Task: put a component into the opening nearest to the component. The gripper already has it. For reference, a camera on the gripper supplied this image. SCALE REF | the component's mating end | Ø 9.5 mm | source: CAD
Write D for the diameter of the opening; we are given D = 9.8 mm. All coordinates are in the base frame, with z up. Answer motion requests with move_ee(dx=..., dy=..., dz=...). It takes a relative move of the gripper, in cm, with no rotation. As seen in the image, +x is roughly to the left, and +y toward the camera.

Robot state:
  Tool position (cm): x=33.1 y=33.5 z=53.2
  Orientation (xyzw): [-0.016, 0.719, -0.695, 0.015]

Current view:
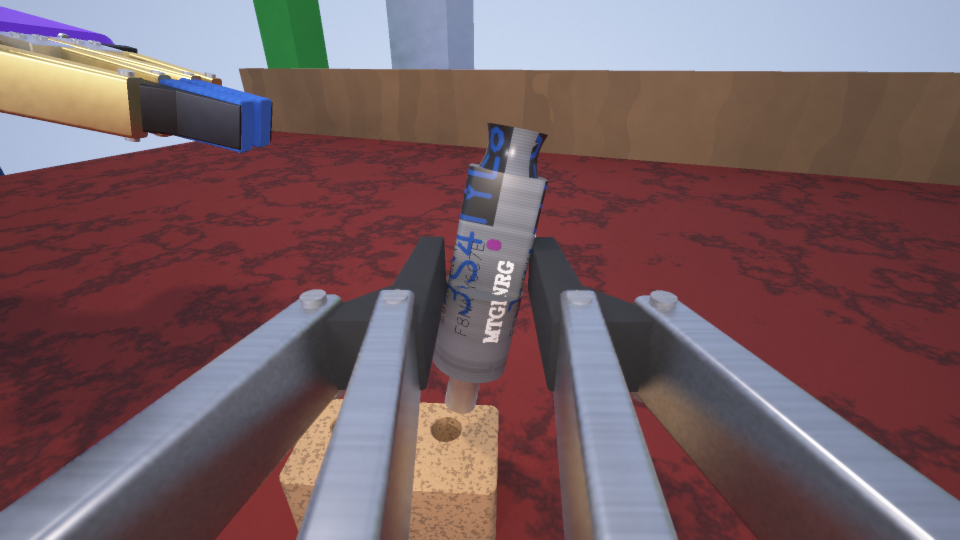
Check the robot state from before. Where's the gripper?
x=33.1 y=33.5 z=53.2

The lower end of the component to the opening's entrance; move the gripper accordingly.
move_ee(dx=0.5, dy=0.0, dz=-1.1)

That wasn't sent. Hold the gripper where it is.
move_ee(dx=0.0, dy=0.0, dz=0.0)
